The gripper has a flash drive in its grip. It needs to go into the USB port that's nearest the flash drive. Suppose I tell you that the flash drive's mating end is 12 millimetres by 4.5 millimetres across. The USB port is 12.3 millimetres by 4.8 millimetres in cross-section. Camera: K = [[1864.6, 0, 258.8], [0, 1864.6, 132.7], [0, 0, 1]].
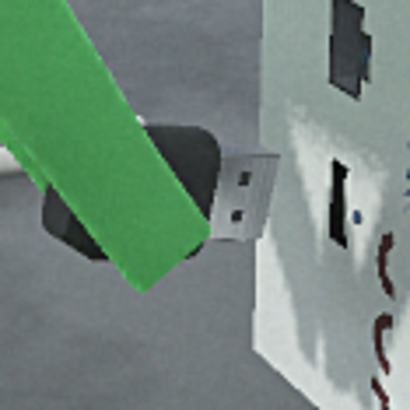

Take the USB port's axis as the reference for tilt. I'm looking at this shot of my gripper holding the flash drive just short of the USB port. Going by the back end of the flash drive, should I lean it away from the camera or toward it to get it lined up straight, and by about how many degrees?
Away from the camera, 16°

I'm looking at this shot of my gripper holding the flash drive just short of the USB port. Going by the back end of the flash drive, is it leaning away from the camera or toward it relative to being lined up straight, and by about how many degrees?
Toward the camera, 16°

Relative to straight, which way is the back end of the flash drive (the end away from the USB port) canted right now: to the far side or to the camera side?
Camera side

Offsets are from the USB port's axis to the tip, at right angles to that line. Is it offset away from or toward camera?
Toward

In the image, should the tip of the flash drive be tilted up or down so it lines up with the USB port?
up

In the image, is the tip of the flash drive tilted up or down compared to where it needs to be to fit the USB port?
down

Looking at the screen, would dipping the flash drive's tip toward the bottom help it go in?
No

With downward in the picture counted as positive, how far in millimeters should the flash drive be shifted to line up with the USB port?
+3.5 mm

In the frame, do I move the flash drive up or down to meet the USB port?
down

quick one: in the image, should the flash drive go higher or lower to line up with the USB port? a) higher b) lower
b
